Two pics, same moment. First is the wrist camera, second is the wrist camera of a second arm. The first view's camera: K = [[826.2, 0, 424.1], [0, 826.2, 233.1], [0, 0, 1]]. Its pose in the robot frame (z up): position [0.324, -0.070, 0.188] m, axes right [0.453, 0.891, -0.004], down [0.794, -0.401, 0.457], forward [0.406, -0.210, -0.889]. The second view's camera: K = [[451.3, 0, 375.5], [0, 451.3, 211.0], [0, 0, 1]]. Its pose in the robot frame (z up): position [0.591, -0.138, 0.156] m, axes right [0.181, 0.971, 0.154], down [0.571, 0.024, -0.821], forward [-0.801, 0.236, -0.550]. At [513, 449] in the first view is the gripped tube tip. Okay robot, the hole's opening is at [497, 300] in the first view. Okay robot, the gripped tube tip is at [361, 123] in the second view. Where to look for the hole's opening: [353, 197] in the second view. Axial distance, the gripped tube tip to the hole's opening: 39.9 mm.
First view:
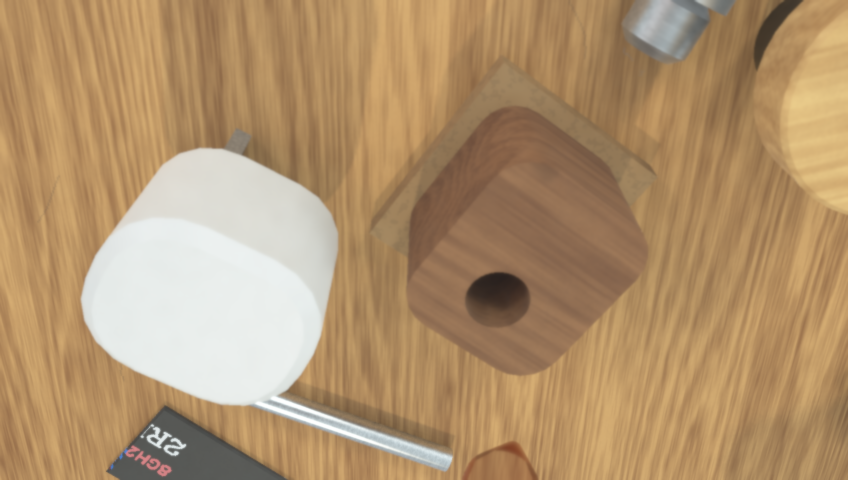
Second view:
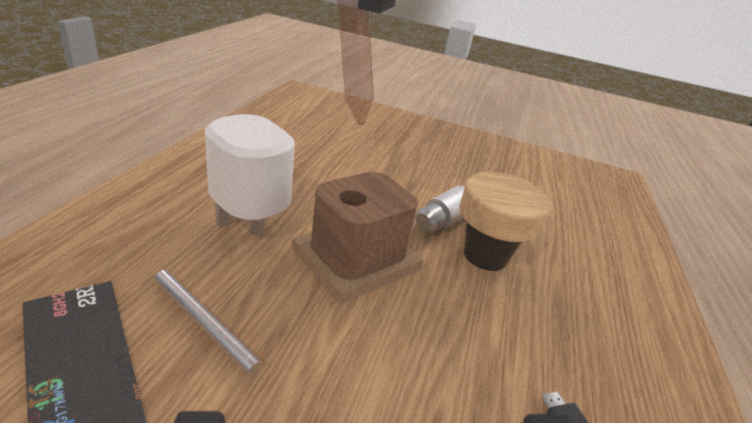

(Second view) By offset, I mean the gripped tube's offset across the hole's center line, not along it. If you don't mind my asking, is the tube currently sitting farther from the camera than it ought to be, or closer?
closer

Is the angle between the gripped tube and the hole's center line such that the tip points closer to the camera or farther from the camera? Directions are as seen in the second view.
closer

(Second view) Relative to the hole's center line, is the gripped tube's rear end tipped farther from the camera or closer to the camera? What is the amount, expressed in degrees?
farther, 14 deg
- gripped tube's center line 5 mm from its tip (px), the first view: [508, 465]
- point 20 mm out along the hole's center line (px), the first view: [505, 357]
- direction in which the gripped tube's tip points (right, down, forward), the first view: [0.27, -0.27, 0.92]
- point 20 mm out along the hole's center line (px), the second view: [358, 161]
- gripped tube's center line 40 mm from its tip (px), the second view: [354, 21]
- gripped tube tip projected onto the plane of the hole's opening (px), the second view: [349, 202]
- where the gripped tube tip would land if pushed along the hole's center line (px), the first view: [495, 318]
